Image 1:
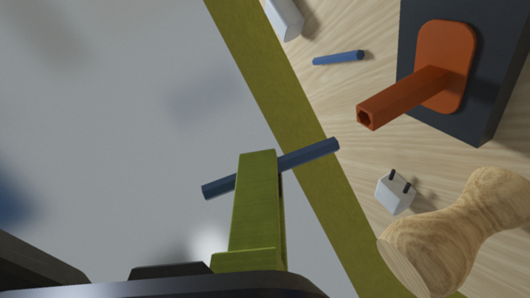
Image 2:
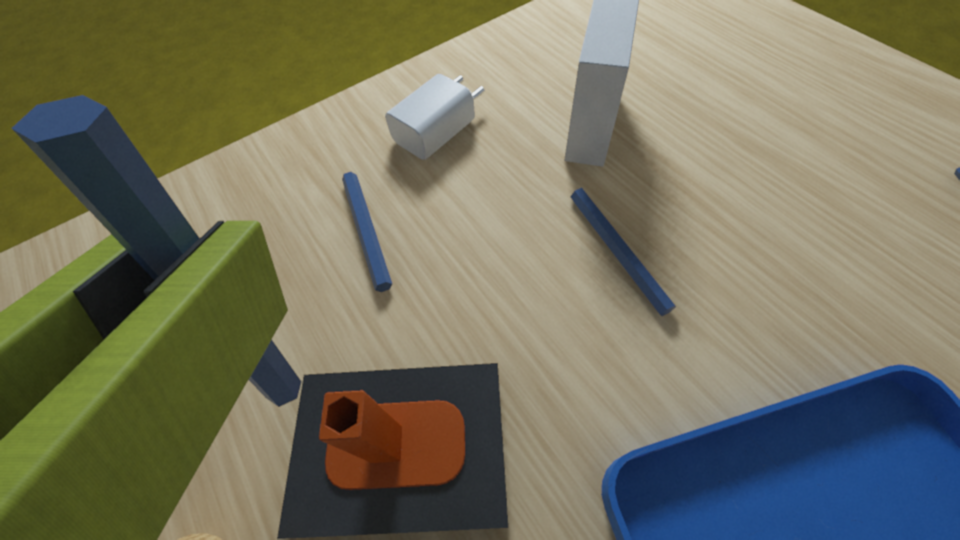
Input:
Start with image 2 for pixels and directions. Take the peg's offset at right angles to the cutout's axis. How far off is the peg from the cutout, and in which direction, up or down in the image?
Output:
3 mm up
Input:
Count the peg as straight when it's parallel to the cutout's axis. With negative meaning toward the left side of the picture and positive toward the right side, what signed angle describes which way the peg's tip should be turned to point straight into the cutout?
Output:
+5°
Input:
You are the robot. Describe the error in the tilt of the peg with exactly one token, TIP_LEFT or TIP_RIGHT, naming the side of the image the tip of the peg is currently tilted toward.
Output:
TIP_LEFT
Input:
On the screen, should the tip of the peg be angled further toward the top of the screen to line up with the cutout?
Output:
Yes
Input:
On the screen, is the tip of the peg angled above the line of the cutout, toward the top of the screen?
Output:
No
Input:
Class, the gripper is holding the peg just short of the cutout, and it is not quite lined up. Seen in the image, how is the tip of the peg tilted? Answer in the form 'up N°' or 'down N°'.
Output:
down 7°
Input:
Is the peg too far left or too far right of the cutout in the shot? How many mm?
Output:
Left, 10 mm
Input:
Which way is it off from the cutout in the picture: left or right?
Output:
Left
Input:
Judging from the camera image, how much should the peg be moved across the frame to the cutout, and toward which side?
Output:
10 mm toward the right
